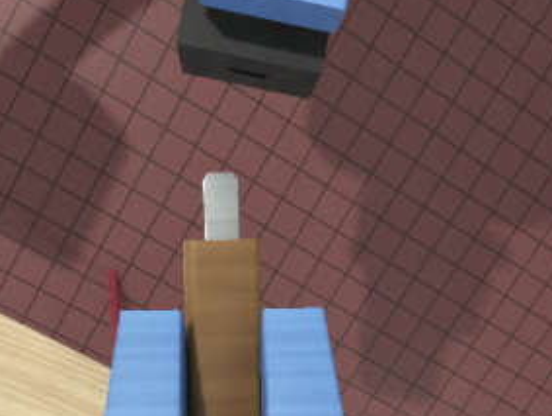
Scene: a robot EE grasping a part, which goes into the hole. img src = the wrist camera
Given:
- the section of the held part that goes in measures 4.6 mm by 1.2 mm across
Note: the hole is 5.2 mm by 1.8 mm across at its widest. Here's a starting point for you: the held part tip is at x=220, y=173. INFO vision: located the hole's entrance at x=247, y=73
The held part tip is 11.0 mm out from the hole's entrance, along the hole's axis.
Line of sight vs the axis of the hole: 76°
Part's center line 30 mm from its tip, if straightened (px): x=178, y=395
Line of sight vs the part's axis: 84°
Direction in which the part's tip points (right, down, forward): [-0.01, -0.99, -0.11]
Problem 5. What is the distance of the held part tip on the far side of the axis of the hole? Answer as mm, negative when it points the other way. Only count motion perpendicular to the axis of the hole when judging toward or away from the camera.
+8.8
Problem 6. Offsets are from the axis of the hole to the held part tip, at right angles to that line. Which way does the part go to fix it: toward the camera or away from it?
Toward the camera, 8.8 mm.
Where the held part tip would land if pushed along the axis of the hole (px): x=235, y=88
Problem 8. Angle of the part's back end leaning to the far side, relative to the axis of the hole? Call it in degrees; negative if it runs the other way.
+1
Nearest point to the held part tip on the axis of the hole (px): x=229, y=165
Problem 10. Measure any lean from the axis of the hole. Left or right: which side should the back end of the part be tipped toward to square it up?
Left
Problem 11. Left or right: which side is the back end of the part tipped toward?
Right
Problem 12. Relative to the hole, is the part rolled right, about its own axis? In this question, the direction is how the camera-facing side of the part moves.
Yes
